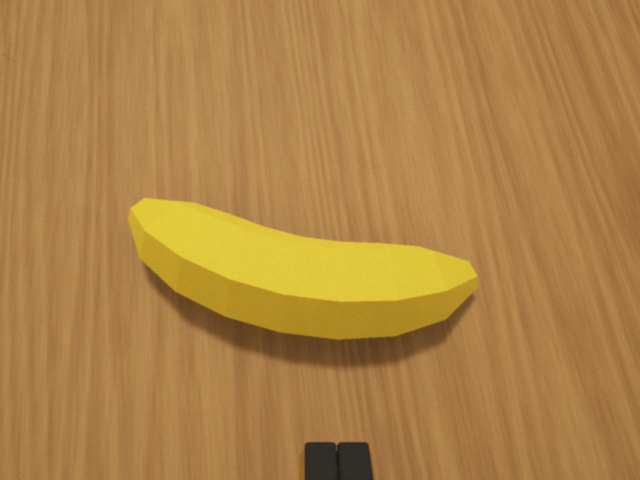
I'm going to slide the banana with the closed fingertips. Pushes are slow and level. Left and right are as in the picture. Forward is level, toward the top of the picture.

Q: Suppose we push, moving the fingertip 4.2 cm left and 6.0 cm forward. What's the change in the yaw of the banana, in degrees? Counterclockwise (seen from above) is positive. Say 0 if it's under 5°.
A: -17

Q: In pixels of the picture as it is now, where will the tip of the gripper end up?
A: (200, 263)
